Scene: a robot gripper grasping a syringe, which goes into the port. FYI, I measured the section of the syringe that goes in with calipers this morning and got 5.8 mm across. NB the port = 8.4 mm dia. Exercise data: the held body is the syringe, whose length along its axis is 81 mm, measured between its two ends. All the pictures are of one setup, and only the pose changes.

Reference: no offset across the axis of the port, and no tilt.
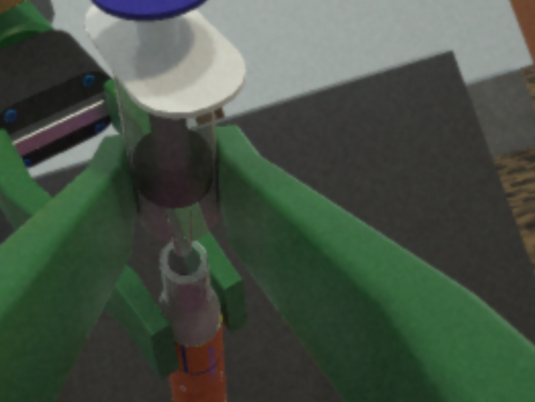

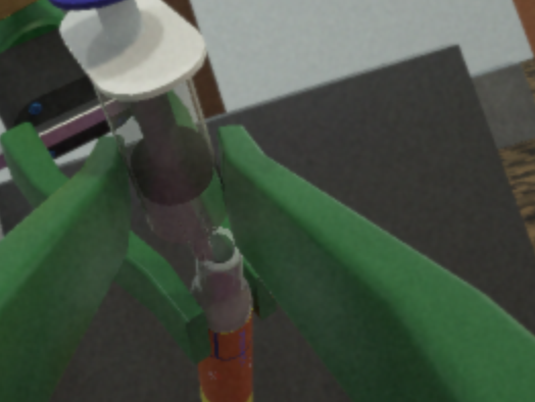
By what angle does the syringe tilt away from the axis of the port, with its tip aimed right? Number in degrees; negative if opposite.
10
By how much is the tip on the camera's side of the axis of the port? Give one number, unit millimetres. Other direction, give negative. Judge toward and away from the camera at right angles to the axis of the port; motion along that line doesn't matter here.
6.2
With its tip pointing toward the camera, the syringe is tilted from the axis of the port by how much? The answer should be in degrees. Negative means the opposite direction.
5
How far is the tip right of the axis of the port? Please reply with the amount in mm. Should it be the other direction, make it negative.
-3.8
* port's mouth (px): [218, 247]

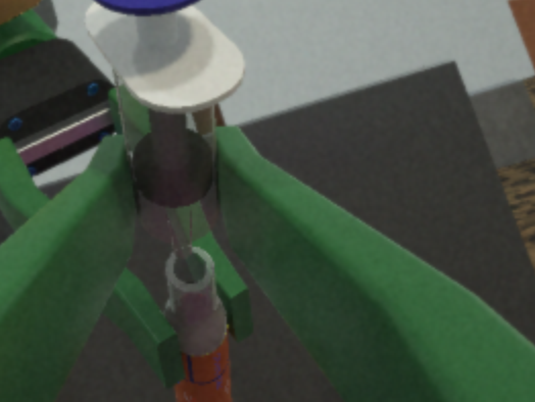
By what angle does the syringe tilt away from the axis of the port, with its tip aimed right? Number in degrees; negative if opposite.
0
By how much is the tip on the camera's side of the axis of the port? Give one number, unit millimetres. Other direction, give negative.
-0.5
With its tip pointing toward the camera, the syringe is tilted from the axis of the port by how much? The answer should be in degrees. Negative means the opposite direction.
0
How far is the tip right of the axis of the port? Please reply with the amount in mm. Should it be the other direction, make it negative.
-1.3
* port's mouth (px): [189, 267]

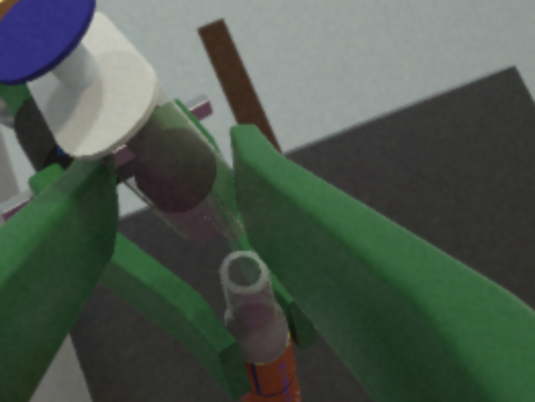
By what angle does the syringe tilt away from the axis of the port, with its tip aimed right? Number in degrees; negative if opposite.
19
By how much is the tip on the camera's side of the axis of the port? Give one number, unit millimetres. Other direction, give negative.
-2.7
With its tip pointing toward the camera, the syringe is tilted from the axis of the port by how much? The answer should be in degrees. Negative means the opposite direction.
-9
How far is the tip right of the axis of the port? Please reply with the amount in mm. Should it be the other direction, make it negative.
-0.2
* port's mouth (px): [244, 271]

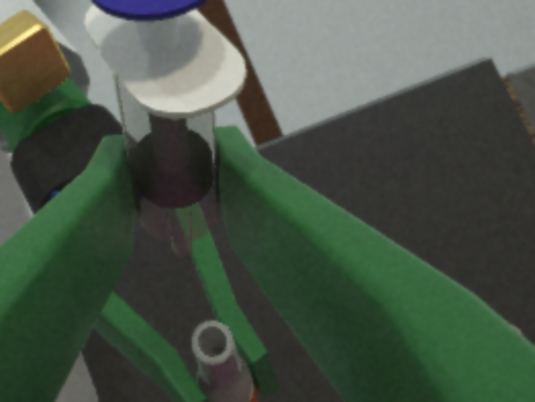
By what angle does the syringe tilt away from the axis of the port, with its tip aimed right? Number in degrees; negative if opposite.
-6
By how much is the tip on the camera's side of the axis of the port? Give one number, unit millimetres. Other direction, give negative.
1.1
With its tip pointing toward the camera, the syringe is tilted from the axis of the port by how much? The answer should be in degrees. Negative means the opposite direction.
-2
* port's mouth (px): [212, 341]
